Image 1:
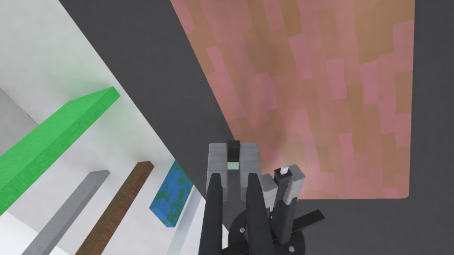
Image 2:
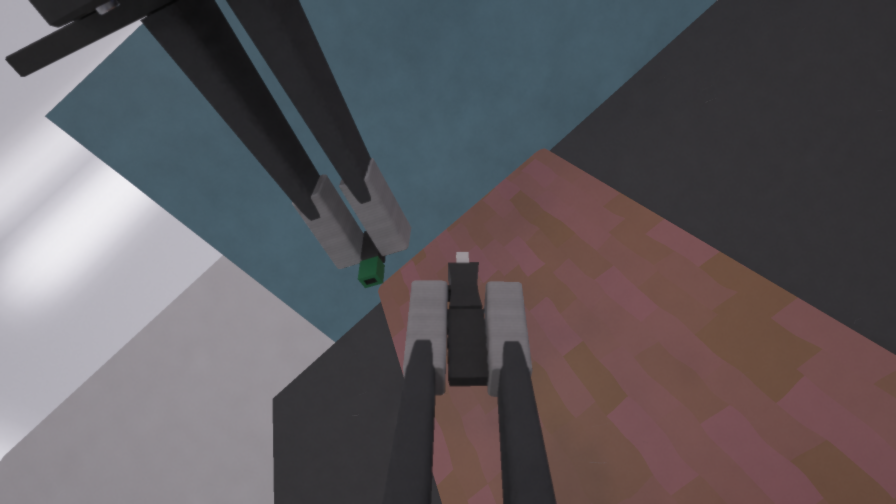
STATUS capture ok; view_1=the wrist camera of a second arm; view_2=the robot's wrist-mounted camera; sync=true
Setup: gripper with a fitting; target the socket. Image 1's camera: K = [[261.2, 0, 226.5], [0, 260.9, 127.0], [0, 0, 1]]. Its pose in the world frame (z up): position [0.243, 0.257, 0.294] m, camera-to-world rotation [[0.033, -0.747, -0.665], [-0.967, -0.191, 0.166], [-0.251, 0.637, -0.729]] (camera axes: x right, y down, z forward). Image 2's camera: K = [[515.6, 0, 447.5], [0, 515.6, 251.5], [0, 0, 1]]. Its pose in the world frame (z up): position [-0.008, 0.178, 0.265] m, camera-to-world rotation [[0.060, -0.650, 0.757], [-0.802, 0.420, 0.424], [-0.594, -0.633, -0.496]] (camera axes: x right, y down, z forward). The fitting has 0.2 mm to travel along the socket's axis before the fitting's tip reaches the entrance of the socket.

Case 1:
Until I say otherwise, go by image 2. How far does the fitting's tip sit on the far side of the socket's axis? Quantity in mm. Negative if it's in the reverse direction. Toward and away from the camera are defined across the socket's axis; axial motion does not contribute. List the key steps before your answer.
Image 2: tip at (462, 254), socket at (370, 281)
Image 1: tip at (285, 166), socket at (232, 165)
Let g be the gap along the axis, d the offset away from image 2's camera, and s the offset to the right in image 2
s ≈ 29.5 mm
In image 2 it looks -11.4 mm out along the axis: 0.77 g + 0.63 d - 0.07 s = -11.4
In image 1 it looks -0.6 mm out along the axis: 0.54 g - 0.74 d - 0.4 s = -0.6
Solving: g = 0.2 mm, d = -15.0 mm
Answer: -15.0

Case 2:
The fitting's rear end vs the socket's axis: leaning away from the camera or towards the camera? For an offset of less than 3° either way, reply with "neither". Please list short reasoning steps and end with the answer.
If it were straight, the fitting would be seen about 47° from end-on
It's seen about 47° from end-on
Its rear end leans 47 - 47 = 0°
Answer: neither

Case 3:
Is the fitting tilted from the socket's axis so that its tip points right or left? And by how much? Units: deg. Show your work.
Tip at (462, 254)
30 mm back along its center line: (466, 333)
If it were straight, that would be at (466, 333)
The difference has a component of 0.0 px left
At about 3.59 px/mm, that's 0.0 / 3.59 = 0.0 mm
Its rear end leans asin(0.0 / 30) = 0° that way
Answer: 0°
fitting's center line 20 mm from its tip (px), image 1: (280, 182)
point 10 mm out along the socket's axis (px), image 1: (232, 174)
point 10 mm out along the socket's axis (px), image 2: (367, 305)
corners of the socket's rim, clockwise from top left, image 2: (363, 280), (374, 277), (377, 281), (366, 285)
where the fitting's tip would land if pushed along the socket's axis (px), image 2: (462, 253)
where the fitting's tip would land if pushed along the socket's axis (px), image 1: (285, 166)

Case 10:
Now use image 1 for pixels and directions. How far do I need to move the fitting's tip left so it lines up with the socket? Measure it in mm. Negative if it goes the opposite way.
32.4
